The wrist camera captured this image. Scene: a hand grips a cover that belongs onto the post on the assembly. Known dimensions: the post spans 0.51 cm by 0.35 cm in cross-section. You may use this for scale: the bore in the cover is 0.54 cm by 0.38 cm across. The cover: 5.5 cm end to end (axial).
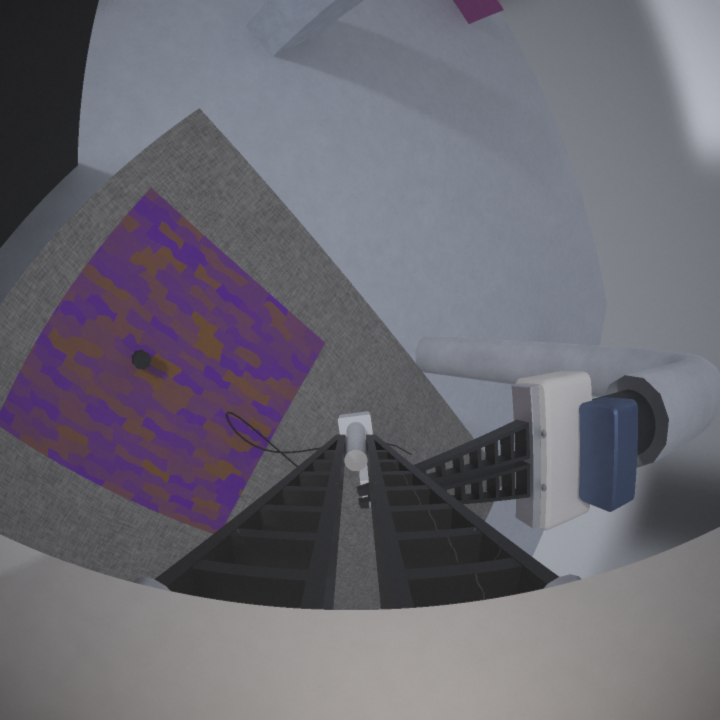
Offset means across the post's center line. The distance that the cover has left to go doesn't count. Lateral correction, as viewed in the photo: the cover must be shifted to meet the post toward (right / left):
Right

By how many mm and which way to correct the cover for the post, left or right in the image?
4.5 mm right

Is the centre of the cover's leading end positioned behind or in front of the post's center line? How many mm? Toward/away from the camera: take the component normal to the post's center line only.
42.3 mm in front

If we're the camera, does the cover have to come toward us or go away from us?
away from us

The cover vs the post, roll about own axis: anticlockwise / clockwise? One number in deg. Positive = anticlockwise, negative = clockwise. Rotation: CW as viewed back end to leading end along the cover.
1

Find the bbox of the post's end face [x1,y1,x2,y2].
[368, 500, 379, 508]

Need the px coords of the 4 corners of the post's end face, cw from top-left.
[368, 501], [379, 500], [379, 506], [369, 508]

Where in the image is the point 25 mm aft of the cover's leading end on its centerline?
[355, 438]

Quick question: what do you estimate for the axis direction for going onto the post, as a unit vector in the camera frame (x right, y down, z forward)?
[-0.02, -0.01, 1.00]

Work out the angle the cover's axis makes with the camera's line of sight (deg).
11

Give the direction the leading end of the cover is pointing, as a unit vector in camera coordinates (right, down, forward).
[-0.01, -0.02, 1.00]

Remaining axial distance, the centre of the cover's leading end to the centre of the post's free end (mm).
6.2 mm

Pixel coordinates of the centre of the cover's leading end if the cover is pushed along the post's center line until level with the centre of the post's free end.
[355, 423]

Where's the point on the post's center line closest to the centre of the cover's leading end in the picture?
[375, 509]

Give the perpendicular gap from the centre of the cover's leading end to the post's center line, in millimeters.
42.5
